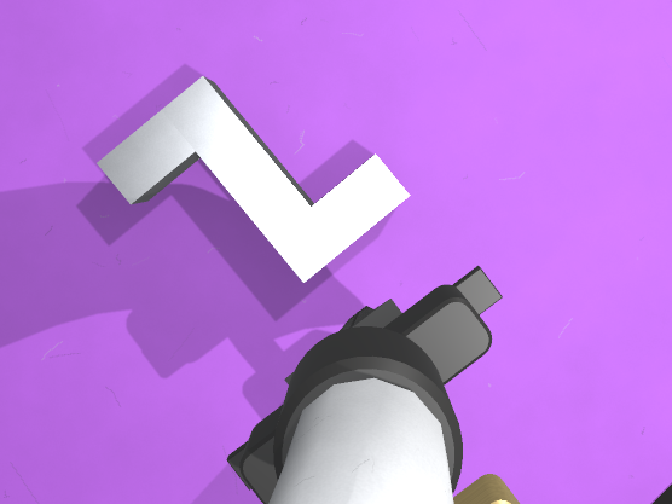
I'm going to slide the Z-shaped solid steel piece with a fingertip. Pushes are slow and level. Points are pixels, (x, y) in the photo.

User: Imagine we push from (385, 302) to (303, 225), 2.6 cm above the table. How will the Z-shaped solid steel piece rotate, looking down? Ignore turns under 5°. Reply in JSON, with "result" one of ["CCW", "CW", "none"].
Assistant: {"result": "none"}
